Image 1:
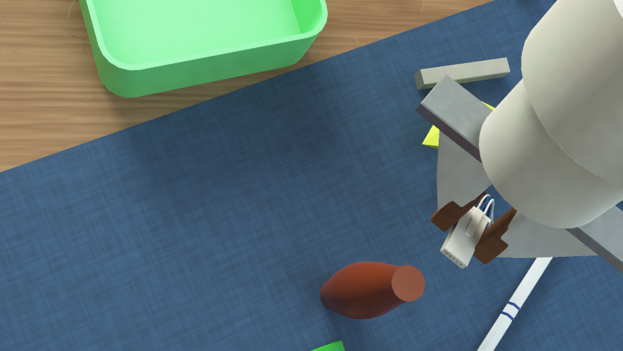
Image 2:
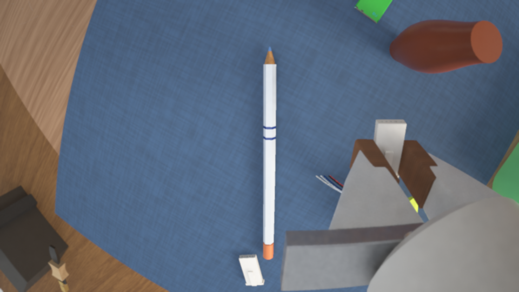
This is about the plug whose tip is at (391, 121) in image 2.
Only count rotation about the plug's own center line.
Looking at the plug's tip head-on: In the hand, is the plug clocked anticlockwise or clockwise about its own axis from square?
Clockwise

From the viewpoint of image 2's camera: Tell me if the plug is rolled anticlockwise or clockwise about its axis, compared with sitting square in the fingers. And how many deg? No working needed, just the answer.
8° clockwise

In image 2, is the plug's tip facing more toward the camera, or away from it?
Toward

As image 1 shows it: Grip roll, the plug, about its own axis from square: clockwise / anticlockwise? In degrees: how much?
8° clockwise
